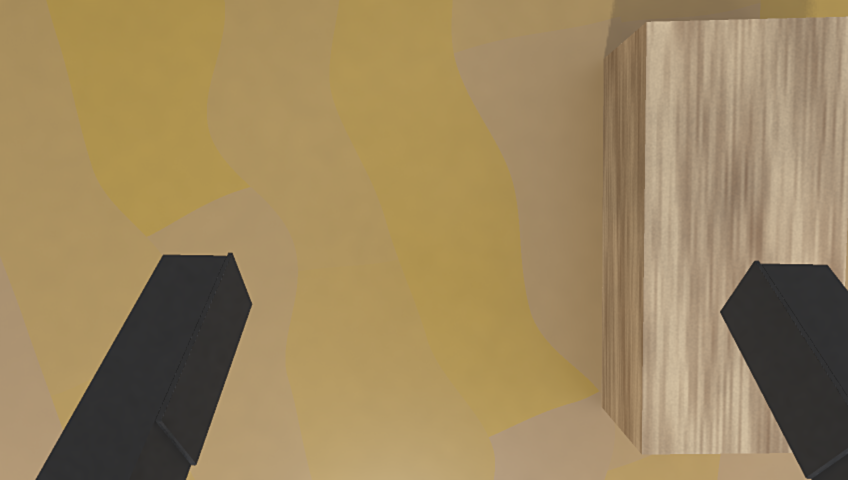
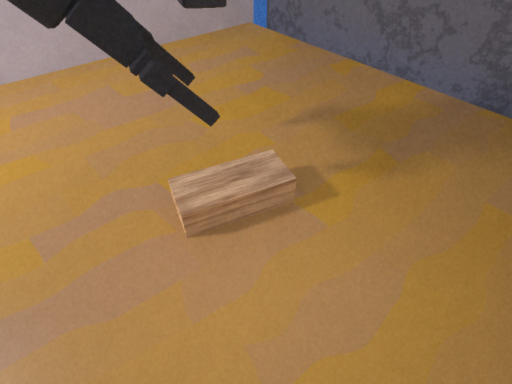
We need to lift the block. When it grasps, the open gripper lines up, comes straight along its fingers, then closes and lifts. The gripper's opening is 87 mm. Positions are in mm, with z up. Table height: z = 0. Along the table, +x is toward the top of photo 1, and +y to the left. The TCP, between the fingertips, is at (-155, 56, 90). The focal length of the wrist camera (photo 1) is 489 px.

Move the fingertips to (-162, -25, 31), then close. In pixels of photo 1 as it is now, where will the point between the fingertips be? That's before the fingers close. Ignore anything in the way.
(735, 278)

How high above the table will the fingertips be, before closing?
31 mm

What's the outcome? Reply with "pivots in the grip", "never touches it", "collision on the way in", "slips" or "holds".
holds
